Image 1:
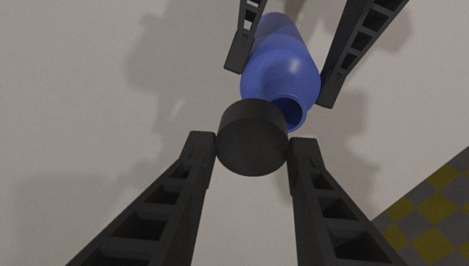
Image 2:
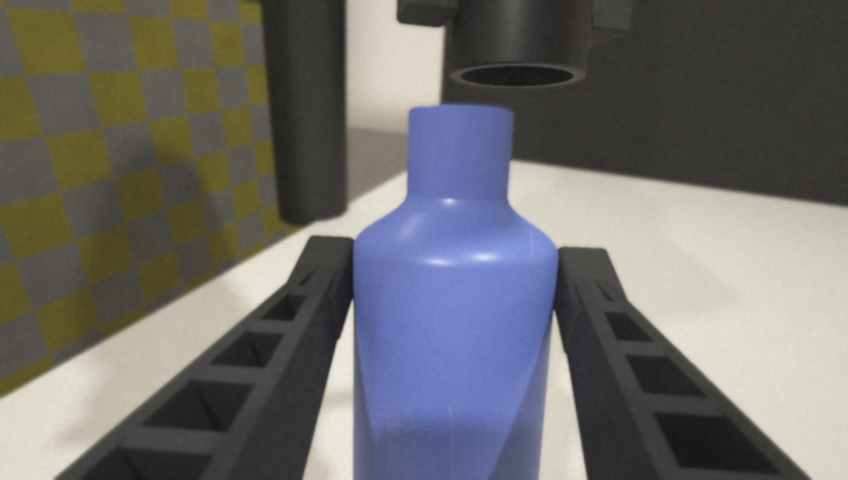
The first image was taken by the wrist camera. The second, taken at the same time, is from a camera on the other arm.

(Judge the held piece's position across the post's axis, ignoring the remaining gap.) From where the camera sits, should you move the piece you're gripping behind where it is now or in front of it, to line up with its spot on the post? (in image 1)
In front

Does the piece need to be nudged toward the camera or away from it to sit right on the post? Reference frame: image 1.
Toward it

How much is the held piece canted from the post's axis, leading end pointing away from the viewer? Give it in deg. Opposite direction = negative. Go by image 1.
0

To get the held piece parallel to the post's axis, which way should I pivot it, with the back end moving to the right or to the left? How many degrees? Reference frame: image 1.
0 deg

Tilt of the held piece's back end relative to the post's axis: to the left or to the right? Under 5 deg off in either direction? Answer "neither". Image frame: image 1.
neither

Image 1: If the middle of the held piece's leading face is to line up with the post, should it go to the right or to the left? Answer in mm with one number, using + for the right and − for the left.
+11.2

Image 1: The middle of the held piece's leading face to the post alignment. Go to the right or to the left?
right
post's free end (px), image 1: (282, 115)
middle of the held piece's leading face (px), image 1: (252, 127)
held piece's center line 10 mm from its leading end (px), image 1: (251, 143)
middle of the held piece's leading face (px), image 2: (515, 77)
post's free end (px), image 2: (460, 110)
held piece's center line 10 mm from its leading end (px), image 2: (519, 18)
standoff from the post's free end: 6.7 mm
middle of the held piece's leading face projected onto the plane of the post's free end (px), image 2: (513, 115)
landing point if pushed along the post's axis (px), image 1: (253, 117)

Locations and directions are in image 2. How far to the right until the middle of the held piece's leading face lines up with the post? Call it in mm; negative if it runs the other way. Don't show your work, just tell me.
-9.4

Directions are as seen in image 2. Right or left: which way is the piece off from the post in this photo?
It's off to the right.

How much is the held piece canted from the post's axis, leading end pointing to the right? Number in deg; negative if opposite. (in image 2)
0
